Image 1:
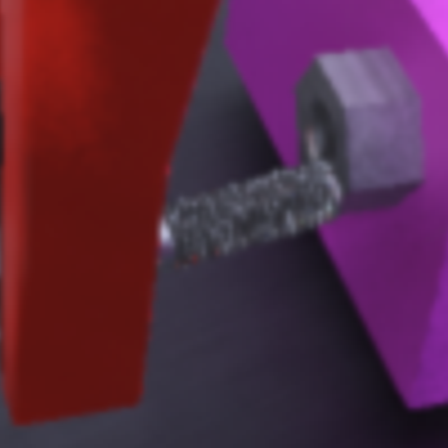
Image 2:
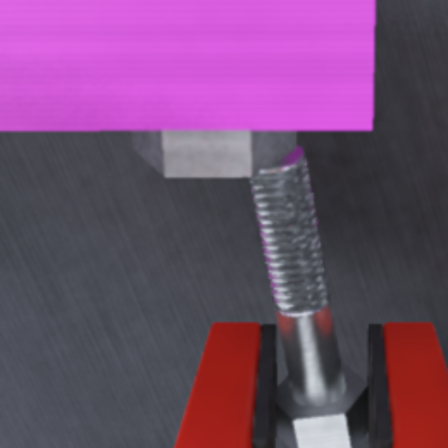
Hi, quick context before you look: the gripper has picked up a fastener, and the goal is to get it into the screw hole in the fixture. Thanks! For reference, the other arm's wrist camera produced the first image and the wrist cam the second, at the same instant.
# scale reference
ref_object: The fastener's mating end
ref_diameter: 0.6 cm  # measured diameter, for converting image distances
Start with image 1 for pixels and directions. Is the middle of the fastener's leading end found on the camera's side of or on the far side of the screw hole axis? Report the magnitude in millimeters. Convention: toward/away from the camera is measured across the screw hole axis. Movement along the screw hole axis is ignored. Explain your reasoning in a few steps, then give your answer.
Image 1: tip at (326, 190), screw hole at (321, 137)
Image 2: tip at (275, 155), screw hole at (214, 148)
Let g be the gap along the axis, d the offset away from image 1's camera, and s the offset downward in image 1
s ≈ 4.9 mm
In image 1 it looks 0.2 mm out along the axis: 0.94 g + 0.34 d - 0.01 s = 0.2
In image 2 it looks 5.7 mm across the axis (right is positive): -0.66 d + 0.75 s = 5.7
Solving: g = 1.4 mm, d = -3.1 mm
Answer: Camera's side, 3.1 mm
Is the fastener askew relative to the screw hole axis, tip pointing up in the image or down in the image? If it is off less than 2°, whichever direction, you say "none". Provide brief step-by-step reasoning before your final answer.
Tip at (326, 190)
10 mm back along its center line: (228, 219)
If it were straight, that would be at (222, 204)
The difference has a component of 15.6 px down in the image
At about 11.15 px/mm, that's 15.6 / 11.15 = 1.4 mm
Its back end leans asin(1.4 / 10) = 8° that way, so its tip points up in the image
Answer: Up
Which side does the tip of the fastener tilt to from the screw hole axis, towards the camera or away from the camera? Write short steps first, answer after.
If it were straight, the fastener would be seen about 70° from end-on
It's seen about 67° from end-on
Its back end leans 70 - 67 = 3° towards the camera, so its tip points away from the camera
Answer: Away
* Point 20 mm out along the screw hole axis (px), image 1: (115, 164)
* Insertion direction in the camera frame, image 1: [0.96, -0.12, 0.27]
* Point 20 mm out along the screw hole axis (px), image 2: (223, 331)
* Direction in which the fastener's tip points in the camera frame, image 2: [-0.15, -0.86, -0.49]
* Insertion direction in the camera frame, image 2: [-0.01, -0.90, -0.44]
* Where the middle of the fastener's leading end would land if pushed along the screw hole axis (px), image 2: (274, 142)
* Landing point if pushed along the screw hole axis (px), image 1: (339, 188)
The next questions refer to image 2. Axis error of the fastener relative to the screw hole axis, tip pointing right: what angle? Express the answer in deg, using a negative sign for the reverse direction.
-9
